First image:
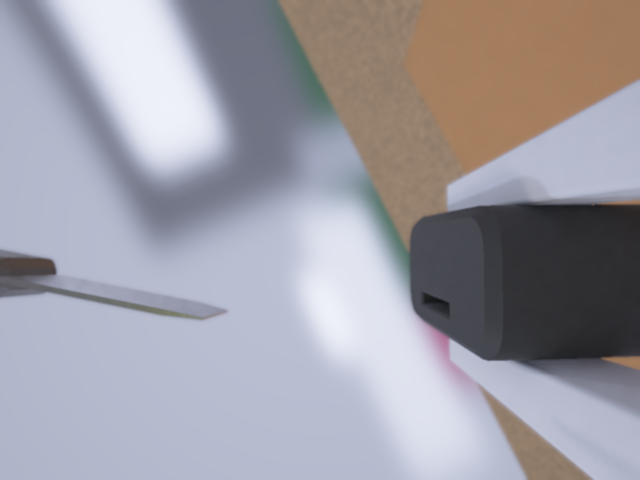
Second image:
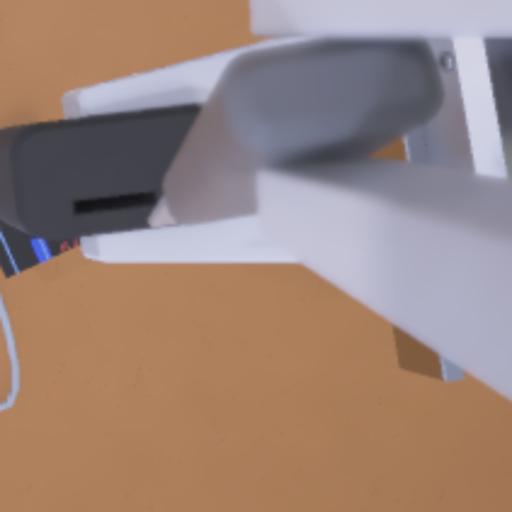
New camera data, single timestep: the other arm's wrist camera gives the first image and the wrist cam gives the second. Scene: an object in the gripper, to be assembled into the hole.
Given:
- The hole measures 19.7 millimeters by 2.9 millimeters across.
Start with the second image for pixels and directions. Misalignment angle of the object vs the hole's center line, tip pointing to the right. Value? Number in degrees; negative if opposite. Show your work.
Tip at [194, 218]
50 mm back along its center line: [229, 184]
If it were straight, that would be at [305, 241]
The difference has a component of 69.5 px to the left
At about 6.82 px/mm, that's 69.5 / 6.82 = 10.2 mm
Its tail end leans asin(10.2 / 50) = 12° that way, so its tip points to the right
Final answer: 12

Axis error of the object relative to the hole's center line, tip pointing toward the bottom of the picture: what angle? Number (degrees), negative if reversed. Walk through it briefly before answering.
Tip at [194, 218]
50 mm back along its center line: [229, 184]
If it were straight, that would be at [305, 241]
The difference has a component of 55.8 px toward the top of the picture
At about 7.11 px/mm, that's 55.8 / 7.11 = 7.8 mm
Its tail end leans asin(7.8 / 50) = 9° that way, so its tip points toward the bottom of the picture
Final answer: 9

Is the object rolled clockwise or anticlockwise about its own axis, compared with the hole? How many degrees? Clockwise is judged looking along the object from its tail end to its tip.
3 deg anticlockwise

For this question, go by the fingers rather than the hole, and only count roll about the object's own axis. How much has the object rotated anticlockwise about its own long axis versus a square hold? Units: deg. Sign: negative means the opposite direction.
9
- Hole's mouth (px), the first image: [433, 303]
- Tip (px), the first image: [216, 314]
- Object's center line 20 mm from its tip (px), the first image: [130, 297]
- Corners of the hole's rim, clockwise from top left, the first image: [421, 291], [448, 303], [449, 317], [421, 303]
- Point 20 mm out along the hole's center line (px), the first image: [346, 305]
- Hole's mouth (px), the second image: [115, 202]
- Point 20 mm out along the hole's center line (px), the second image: [138, 207]
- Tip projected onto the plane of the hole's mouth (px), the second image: [129, 205]
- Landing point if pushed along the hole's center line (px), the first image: [438, 309]

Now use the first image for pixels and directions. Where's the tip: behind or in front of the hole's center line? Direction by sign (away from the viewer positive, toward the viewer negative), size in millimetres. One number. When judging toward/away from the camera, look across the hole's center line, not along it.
-3.0
